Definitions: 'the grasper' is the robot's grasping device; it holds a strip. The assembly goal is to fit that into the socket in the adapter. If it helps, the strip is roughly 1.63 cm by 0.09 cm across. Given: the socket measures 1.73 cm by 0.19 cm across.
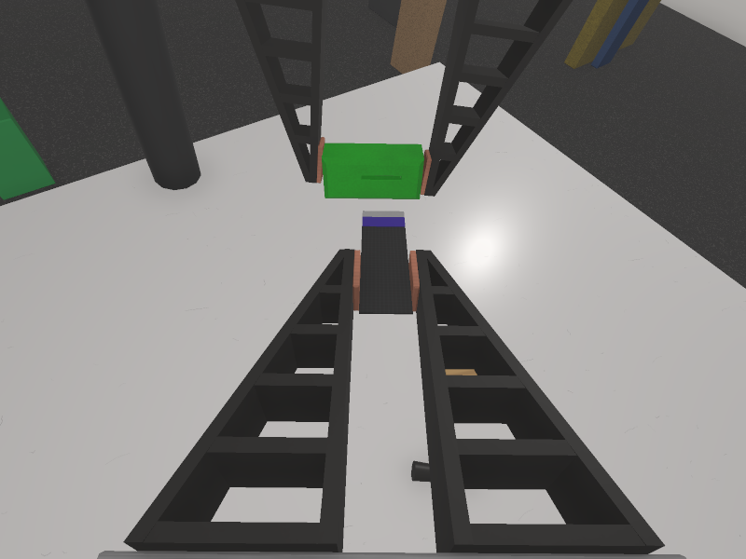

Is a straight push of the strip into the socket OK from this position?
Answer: Yes. It's lined up and straight, so slide it straight in.
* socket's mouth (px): (381, 178)
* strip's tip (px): (383, 211)
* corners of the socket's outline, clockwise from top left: (361, 176), (401, 176), (400, 180), (361, 179)
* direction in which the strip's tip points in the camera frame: [0.00, -0.70, 0.71]
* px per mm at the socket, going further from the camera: 2.0
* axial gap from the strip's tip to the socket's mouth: 25.7 mm
